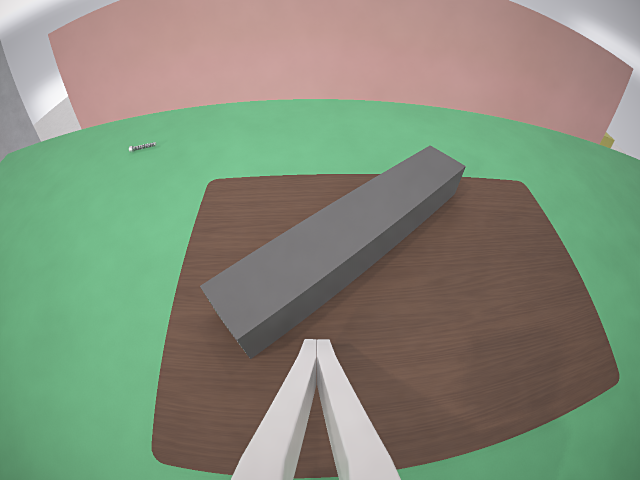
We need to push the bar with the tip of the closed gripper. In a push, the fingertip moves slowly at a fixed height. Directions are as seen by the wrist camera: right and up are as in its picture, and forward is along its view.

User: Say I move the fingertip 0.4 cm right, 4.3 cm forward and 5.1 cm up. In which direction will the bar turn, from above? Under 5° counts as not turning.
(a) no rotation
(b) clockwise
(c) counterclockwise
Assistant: b
